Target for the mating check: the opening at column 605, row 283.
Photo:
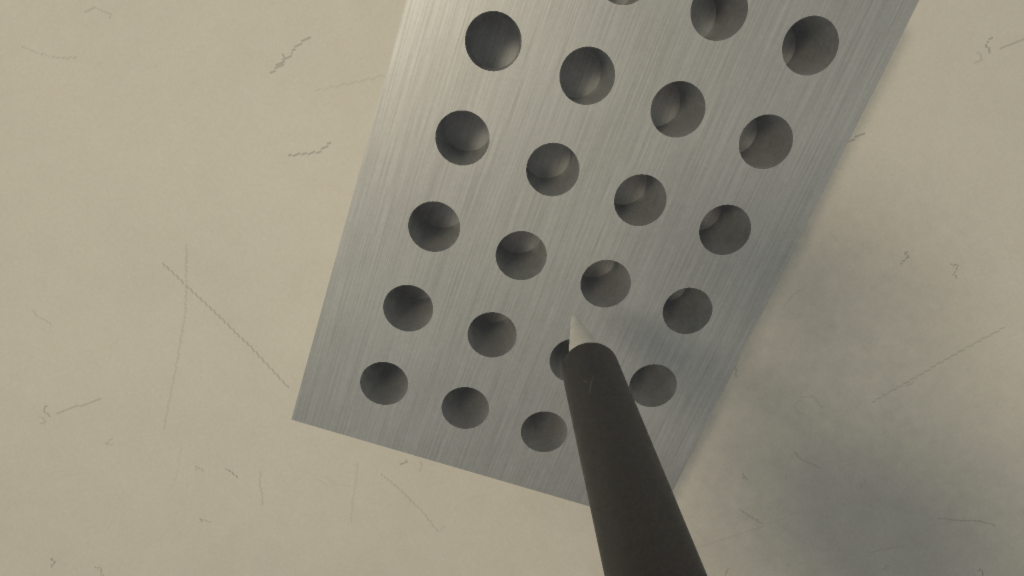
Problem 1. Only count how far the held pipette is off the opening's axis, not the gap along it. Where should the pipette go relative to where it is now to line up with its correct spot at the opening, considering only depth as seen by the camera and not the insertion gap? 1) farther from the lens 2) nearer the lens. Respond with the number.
1
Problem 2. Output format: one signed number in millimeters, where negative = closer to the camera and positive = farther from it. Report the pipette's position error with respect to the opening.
-7.2
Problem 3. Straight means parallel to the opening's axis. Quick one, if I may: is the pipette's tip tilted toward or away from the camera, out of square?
Away
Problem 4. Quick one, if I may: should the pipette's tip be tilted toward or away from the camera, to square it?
Toward
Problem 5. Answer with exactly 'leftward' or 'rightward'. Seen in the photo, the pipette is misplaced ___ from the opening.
leftward
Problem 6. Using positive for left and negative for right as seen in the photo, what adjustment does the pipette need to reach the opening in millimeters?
-9.8 mm
